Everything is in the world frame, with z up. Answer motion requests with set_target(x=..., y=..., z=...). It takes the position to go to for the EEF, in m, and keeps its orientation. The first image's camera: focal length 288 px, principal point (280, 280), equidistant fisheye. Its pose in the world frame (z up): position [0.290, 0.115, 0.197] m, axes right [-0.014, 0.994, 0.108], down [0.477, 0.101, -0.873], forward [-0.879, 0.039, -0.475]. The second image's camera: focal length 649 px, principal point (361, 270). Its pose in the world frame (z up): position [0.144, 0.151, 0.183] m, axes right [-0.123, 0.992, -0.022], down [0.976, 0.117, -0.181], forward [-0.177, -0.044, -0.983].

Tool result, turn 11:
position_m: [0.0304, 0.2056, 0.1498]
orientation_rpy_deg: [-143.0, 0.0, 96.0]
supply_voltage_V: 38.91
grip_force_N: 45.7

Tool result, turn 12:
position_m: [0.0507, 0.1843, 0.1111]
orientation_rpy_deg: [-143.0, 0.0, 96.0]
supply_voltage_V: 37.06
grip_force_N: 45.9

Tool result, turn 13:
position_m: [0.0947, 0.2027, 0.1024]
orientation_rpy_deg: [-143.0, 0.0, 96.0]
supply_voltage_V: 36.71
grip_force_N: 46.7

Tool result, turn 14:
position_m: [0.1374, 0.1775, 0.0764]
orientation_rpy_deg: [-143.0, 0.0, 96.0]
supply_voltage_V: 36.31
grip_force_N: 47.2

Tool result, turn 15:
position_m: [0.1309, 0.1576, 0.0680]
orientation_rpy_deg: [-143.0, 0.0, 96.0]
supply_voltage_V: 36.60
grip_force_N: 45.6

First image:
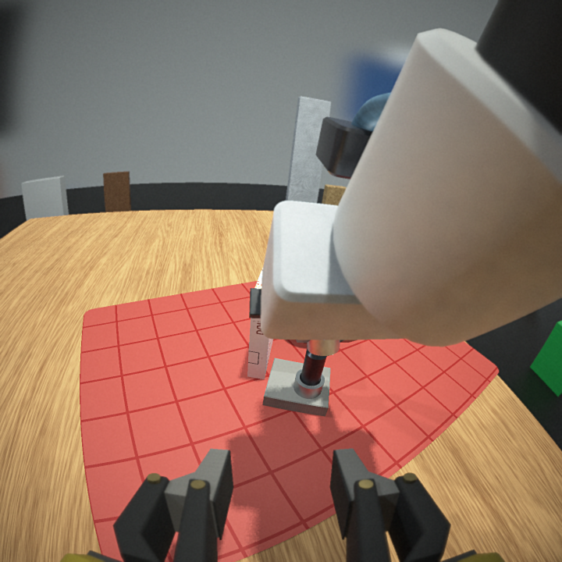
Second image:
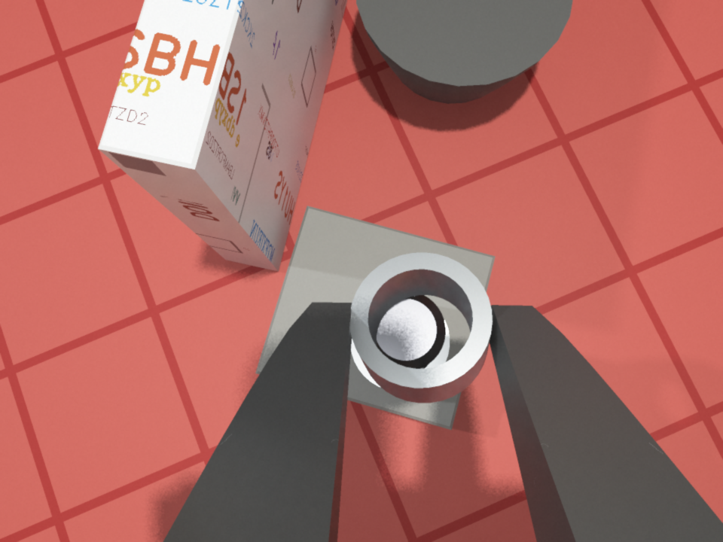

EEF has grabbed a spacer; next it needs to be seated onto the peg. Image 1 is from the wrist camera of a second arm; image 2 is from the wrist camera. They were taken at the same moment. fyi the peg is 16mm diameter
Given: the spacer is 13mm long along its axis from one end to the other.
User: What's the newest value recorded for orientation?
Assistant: [-143.0, 0.0, 96.0]
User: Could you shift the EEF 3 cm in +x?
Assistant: set_target(x=0.1609, y=0.1576, z=0.0680)
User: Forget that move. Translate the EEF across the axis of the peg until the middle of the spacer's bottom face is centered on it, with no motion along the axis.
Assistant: set_target(x=0.1290, y=0.1543, z=0.0680)
